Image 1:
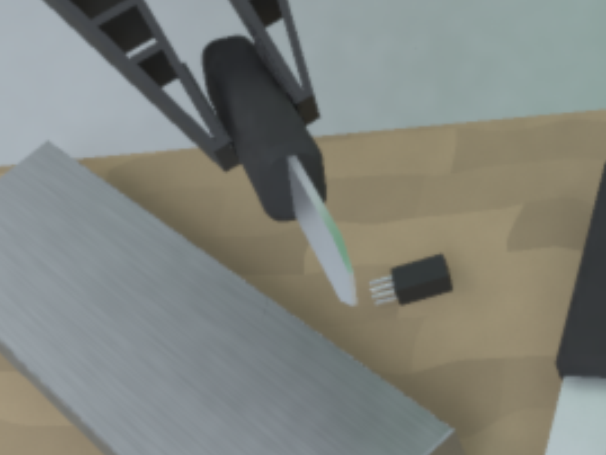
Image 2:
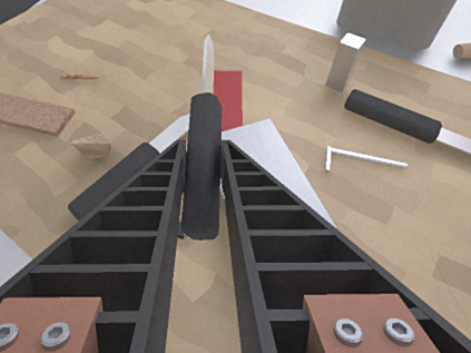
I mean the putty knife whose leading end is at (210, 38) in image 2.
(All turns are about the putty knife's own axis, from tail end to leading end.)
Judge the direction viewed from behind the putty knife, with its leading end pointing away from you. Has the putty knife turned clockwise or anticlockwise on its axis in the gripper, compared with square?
anticlockwise
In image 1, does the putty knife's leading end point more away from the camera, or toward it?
toward
